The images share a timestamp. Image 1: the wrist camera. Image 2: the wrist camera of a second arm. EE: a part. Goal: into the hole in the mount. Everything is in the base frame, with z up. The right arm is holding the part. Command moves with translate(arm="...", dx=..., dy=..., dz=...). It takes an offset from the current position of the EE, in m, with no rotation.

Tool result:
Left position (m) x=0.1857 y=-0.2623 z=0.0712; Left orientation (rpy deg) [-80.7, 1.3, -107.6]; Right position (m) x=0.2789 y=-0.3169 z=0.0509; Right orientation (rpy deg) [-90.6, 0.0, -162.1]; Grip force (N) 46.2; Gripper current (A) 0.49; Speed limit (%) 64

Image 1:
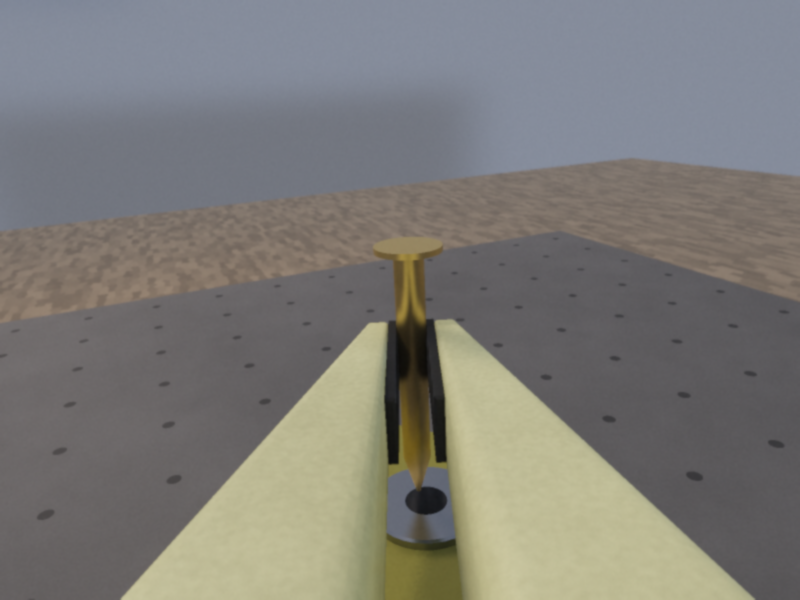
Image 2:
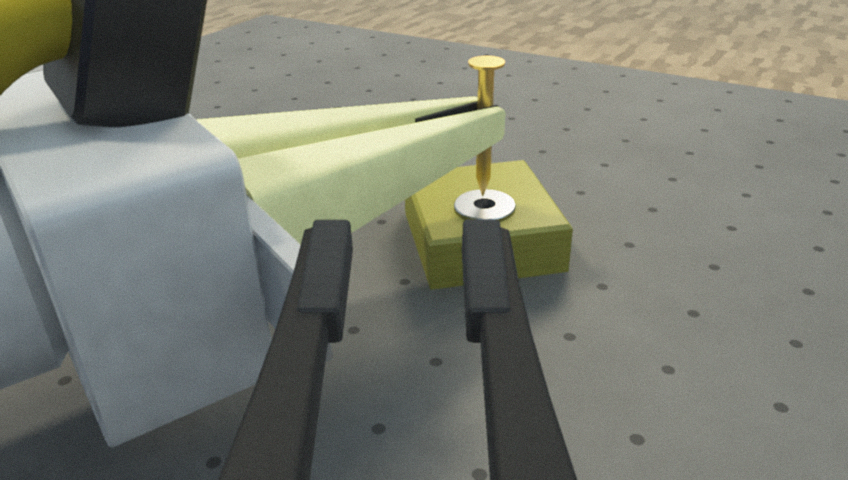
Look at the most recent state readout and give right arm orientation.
[-90.6, 0.0, -162.1]
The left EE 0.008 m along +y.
translate(arm="left", dx=0.0000, dy=0.0080, dz=0.0000)
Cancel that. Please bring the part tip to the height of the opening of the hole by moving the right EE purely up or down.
translate(arm="right", dx=0.0000, dy=0.0000, dz=-0.0022)
